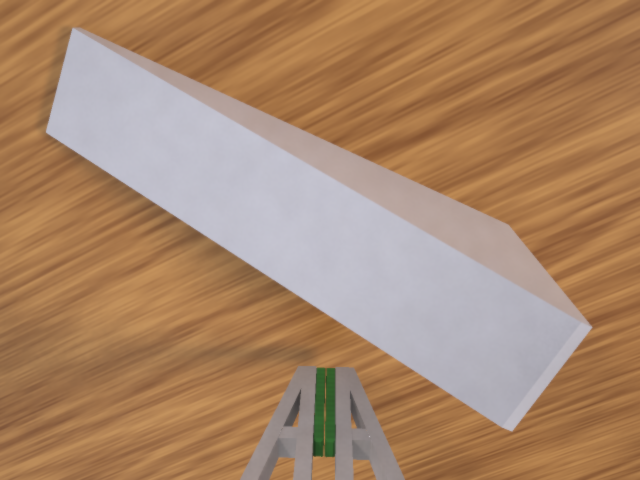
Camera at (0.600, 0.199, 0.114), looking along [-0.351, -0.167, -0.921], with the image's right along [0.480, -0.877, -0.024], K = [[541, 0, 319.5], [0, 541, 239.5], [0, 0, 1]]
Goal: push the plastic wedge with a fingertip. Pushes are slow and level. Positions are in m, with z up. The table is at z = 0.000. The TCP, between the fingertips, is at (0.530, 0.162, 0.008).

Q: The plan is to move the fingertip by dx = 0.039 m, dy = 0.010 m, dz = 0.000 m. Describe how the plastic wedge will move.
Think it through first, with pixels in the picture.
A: The push goes from (325, 374) to (371, 220).
In the picture, it goes mostly up.
The center of mass is at (346, 228). Projected to the push's height, it's at (346, 217).
The push's line passes right of the center of mass.
Pushing up, right of the center of mass, turns it counterclockwise.
Answer: It slides, and turns counterclockwise by about 20° (seen from above).

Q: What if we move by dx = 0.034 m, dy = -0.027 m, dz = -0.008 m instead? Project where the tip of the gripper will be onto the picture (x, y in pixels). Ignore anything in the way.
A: (494, 295)
